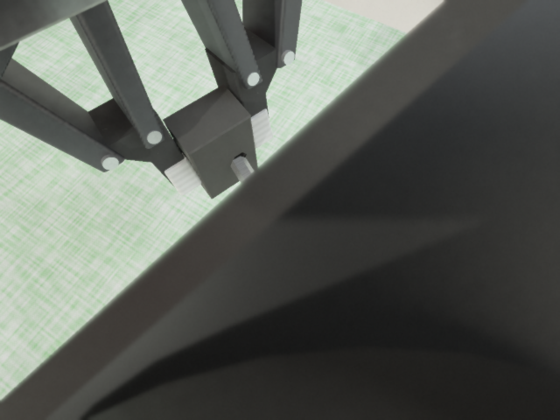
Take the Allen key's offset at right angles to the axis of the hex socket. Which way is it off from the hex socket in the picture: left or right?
Left
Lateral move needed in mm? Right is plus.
1.2 mm
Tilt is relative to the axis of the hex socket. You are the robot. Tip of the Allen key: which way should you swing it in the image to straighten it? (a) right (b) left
b
